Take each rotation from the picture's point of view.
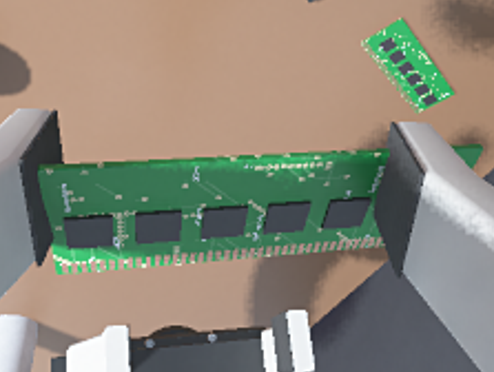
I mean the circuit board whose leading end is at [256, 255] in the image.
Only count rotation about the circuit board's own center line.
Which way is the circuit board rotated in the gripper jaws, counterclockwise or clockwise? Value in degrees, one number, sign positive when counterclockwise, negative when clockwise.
11.3

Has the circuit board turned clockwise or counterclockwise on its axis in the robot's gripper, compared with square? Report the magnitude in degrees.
11.3 degrees counterclockwise
